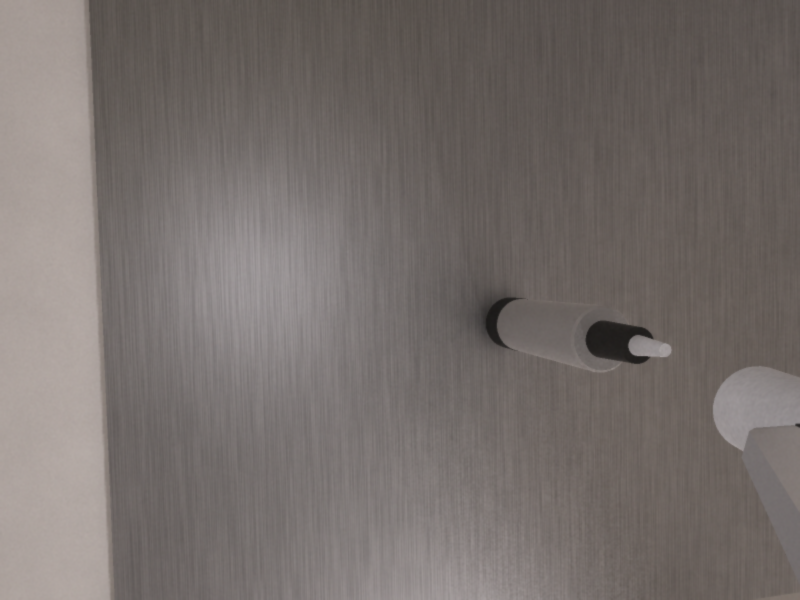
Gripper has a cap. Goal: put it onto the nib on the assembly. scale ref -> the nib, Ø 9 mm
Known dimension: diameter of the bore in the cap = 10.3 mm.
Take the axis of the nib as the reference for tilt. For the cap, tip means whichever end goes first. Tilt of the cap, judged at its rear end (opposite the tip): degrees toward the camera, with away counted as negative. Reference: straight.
12°
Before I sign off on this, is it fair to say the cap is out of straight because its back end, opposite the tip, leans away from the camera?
No
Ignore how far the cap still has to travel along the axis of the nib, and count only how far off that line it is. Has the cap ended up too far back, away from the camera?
No
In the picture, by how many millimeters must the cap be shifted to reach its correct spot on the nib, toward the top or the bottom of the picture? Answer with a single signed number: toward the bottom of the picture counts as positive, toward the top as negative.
-6.6 mm
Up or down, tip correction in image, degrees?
Down 5°
